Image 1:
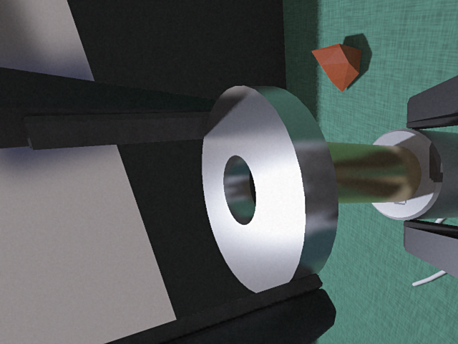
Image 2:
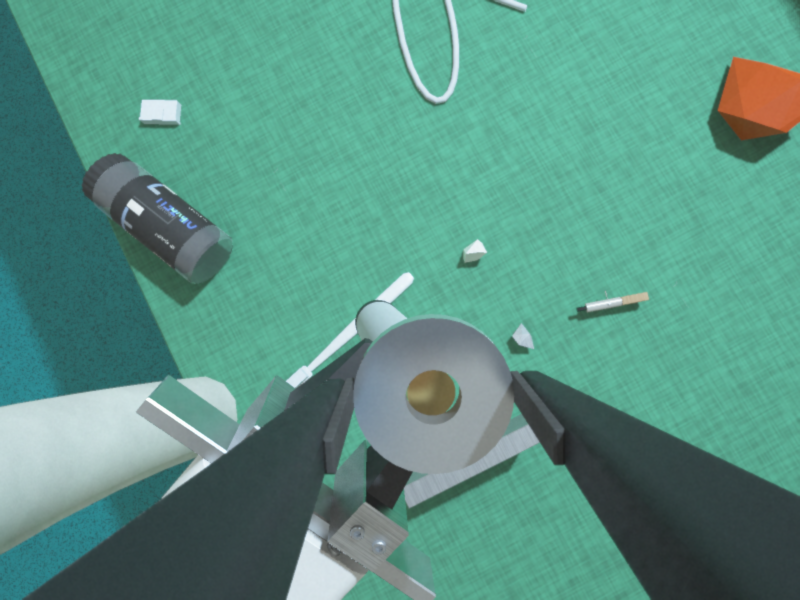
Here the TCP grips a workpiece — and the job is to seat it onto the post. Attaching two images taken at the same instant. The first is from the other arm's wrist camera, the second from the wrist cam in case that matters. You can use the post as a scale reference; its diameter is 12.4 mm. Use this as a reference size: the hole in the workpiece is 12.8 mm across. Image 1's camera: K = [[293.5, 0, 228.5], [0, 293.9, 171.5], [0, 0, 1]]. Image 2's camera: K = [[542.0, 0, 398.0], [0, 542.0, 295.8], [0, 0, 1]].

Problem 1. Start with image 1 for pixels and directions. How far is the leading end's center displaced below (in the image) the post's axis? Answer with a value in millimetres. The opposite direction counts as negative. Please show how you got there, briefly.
Leading end at (266, 185), post at (298, 172)
Gap along the axis ≈ 6.2 mm
Pushed straight on, it lands at (294, 185)
Its miss has a component of 13.6 px down in the image
Scale that way ≈ 5.12 px/mm
Offset = 13.6 / 5.12 = 2.7 mm
Answer: +2.7
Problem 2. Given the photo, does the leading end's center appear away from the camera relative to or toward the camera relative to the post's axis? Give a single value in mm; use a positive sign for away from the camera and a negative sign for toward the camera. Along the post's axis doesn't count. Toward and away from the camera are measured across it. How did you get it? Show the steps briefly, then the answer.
Image 1: leading end at (266, 185), post at (298, 172)
Image 2: leading end at (432, 389), post at (431, 393)
Let g be the gap along the axis, d the offset away from image 1's camera, and s the offset downward in image 1
s ≈ 2.7 mm
In image 1 it looks 5.9 mm out along the axis: 0.85 g + 0.53 d - 0.01 s = 5.9
In image 2 it looks 0.6 mm across the axis (right is positive): 0.96 d - 0.27 s = 0.6
Solving: g = 6.1 mm, d = 1.4 mm
Answer: +1.4
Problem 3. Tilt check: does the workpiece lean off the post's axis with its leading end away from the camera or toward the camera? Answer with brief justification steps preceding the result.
If it were straight, the workpiece would be seen about 64° from end-on
It's seen about 58° from end-on
Its rear end leans 64 - 58 = 6° toward the camera, so its leading end points away from the camera
Answer: Away
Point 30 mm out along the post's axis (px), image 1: (135, 169)
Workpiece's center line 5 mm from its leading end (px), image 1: (243, 189)
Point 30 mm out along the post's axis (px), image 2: (465, 437)
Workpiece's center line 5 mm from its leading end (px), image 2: (433, 396)
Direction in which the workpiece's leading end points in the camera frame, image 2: [0.01, -0.12, 0.99]
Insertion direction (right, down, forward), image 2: [-0.16, -0.11, 0.98]
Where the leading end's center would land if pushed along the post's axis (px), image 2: (426, 382)
